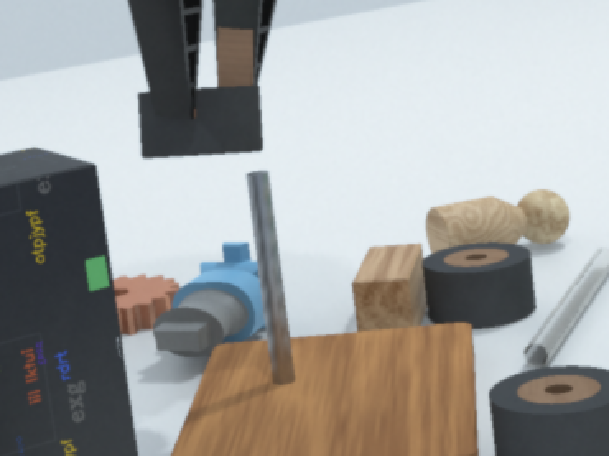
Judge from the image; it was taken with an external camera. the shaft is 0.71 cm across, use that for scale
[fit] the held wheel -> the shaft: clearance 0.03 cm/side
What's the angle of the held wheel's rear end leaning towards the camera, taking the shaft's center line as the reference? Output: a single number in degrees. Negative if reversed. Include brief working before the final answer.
If it were straight, the held wheel would be seen about 79° from end-on
It's seen about 90° from end-on
Its rear end leans 90 - 79 = 11° farther from the camera, so its leading end points closer to the camera
Answer: -11
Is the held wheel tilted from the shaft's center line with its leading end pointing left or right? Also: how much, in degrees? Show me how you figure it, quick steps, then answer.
Leading end at (202, 155)
20 mm back along its center line: (198, 90)
If it were straight, that would be at (194, 91)
The difference has a component of 4.7 px right
At about 3.25 px/mm, that's 4.7 / 3.25 = 1.4 mm
Its rear end leans asin(1.4 / 20) = 4° that way, so its leading end points left
Answer: 4 deg left
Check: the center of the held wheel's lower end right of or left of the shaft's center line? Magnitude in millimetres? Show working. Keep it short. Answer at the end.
Leading end at (202, 155), shaft at (257, 173)
Gap along the axis ≈ 5.5 mm
Pushed straight on, it lands at (204, 172)
Its miss has a component of 52.0 px left
Scale that way ≈ 3.27 px/mm
Offset = 52.0 / 3.27 = 15.9 mm
Answer: 15.9 mm left
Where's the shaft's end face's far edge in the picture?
(256, 170)
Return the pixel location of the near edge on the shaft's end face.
(257, 175)
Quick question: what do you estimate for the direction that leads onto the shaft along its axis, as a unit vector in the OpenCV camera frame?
[0.13, 0.98, 0.16]
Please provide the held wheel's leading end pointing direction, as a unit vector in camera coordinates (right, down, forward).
[0.06, 1.00, -0.03]
